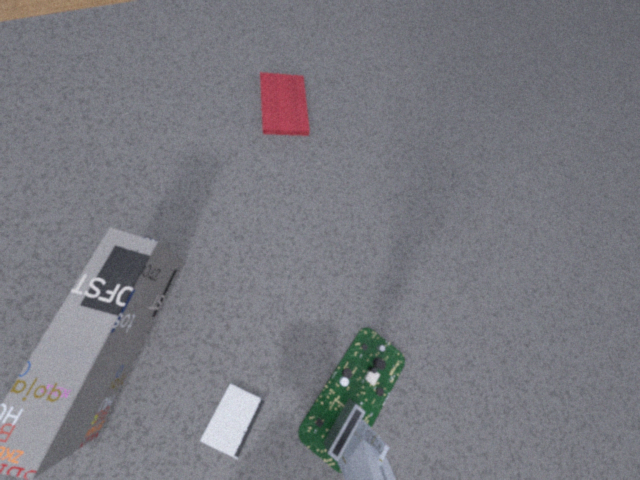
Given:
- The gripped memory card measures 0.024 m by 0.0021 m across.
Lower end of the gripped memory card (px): [351, 441]
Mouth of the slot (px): [347, 432]
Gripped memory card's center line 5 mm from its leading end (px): [354, 445]
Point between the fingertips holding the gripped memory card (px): [365, 463]
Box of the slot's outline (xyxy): [331, 408, 362, 457]
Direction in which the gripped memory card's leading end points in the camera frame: [-0.18, 0.30, 0.94]
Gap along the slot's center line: 10.3 mm
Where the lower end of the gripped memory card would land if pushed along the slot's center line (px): [346, 433]
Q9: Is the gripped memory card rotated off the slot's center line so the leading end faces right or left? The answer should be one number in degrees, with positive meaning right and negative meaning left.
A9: 0
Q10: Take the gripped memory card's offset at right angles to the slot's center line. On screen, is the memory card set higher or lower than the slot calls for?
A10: lower
